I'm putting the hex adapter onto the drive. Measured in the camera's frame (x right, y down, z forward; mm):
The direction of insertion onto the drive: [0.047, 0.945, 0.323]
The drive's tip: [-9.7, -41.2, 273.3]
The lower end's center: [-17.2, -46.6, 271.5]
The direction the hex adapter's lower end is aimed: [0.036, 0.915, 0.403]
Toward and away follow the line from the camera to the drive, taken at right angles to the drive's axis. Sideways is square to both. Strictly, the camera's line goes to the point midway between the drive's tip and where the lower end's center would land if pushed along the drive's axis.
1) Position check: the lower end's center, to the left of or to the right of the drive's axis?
Left
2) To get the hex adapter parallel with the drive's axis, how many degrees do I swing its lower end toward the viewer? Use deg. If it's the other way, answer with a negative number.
4.9
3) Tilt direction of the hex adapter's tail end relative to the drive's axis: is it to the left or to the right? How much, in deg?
0.4° right
